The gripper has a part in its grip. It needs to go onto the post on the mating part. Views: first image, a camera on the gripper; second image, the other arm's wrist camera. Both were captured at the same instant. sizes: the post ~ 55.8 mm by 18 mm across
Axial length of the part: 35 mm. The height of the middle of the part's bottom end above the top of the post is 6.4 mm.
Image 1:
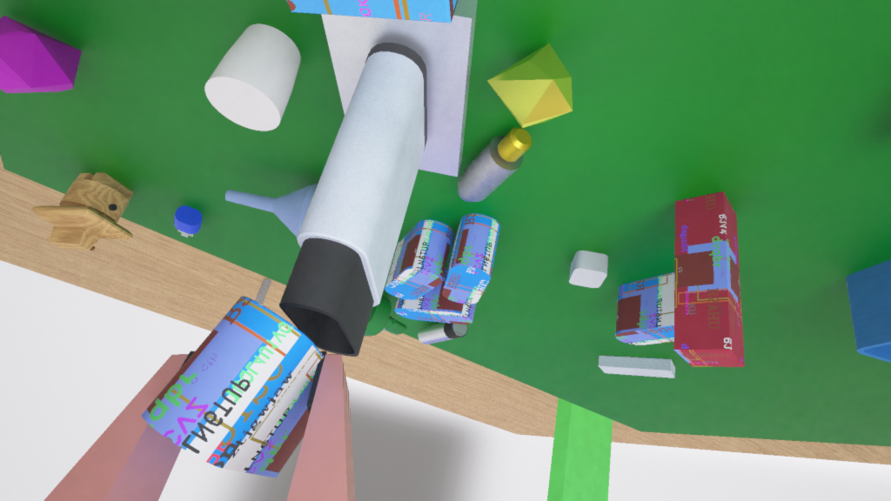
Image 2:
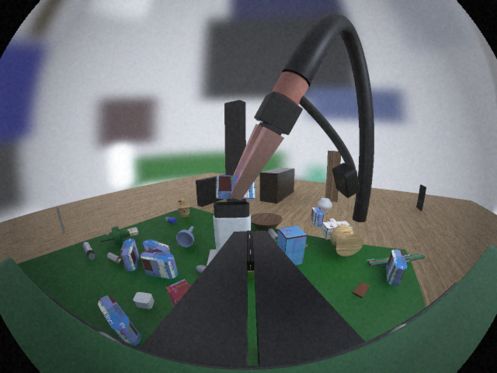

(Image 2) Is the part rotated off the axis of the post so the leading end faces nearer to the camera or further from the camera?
nearer
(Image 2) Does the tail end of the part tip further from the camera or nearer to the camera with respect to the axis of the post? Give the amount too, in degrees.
18° further
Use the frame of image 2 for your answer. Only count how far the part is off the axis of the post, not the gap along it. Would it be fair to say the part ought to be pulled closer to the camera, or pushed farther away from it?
pulled
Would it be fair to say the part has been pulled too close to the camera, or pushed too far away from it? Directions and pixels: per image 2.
pushed
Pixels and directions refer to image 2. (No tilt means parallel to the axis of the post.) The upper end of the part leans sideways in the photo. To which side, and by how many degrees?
Right, 2°
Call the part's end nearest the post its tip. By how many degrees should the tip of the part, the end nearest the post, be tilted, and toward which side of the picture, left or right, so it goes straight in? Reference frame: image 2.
2° to the right
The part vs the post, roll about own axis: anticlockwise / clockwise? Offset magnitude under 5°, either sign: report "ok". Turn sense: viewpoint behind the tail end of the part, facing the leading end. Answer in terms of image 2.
ok
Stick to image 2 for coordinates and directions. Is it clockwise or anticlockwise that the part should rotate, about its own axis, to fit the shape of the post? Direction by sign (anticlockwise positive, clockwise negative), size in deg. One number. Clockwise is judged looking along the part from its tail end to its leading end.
-2
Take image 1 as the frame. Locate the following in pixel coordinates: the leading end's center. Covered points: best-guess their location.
(297, 343)
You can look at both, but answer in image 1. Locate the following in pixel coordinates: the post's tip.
(323, 333)
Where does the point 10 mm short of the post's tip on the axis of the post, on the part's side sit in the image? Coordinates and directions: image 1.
(313, 363)
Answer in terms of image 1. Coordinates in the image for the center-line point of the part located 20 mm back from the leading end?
(254, 401)
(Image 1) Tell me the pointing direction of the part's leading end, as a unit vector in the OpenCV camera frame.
[0.50, -0.76, 0.41]
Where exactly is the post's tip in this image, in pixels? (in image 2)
(231, 203)
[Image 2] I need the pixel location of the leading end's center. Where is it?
(235, 198)
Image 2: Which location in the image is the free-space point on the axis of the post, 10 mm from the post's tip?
(231, 197)
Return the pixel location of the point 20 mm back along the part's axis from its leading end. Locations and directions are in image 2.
(235, 186)
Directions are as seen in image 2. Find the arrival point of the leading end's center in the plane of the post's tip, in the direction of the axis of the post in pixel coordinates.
(235, 202)
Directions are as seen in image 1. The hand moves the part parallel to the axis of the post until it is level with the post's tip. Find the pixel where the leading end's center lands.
(304, 324)
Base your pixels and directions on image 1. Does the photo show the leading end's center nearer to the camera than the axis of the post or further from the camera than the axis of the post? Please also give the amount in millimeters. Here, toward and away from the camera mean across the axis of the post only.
5 mm nearer
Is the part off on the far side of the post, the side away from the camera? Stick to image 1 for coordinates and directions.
No
